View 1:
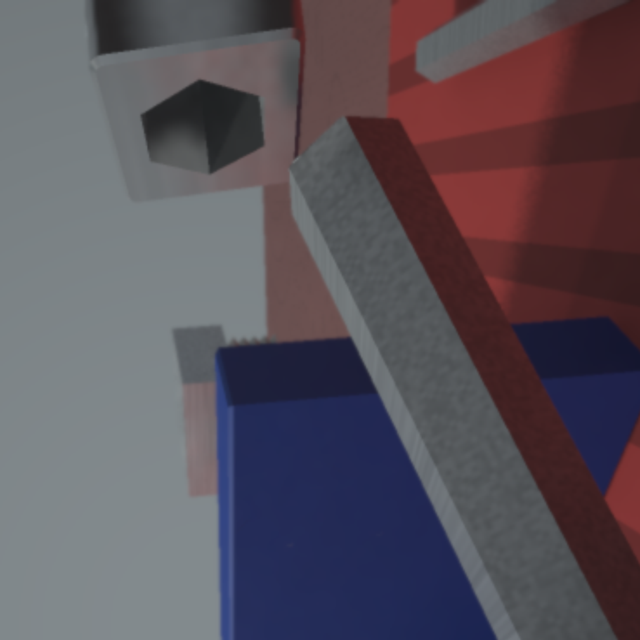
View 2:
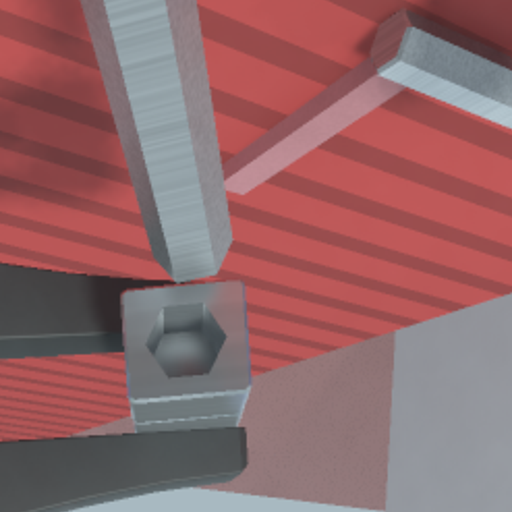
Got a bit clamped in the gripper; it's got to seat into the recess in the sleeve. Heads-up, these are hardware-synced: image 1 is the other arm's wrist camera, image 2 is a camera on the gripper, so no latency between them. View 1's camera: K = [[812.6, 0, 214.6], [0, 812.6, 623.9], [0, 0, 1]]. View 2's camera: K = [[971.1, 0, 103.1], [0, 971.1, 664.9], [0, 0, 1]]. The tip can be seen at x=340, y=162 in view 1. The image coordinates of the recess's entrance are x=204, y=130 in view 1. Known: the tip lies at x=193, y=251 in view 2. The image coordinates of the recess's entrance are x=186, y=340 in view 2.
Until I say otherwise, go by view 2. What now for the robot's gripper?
Swing the bit's back end 10° right and 15° to the near side, pivoting on its tip. Roll it 3° clockwise, as seen from its back end. Move the bit 9.8 mm to the near side. Then slide it straight in.
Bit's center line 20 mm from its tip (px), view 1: x=455, y=387
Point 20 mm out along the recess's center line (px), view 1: x=232, y=395
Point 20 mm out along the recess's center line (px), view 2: x=189, y=286
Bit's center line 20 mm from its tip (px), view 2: x=166, y=129
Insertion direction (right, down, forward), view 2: [0.07, -0.05, 1.00]
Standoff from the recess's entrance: 2.7 mm
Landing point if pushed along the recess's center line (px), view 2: x=192, y=259
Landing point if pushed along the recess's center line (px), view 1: x=335, y=127
